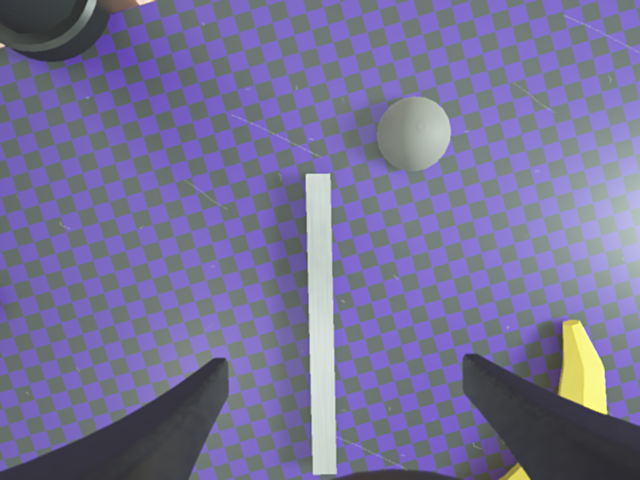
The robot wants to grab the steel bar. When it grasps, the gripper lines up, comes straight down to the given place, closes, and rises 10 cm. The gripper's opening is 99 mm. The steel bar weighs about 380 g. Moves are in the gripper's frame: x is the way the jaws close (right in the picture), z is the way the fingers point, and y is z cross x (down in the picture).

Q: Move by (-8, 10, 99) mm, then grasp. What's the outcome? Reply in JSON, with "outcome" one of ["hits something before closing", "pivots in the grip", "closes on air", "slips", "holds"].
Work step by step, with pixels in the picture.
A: Open fingertips: (252, 329) and (396, 327)
Their height above the table: 19 mm
Way in: clear.
Between the pads: nothing. They close 5 mm short of it.
Answer: {"outcome": "closes on air"}

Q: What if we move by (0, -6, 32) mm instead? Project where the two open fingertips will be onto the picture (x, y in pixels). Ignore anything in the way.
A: (243, 338) and (438, 334)

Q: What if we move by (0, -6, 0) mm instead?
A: (228, 363) and (462, 359)
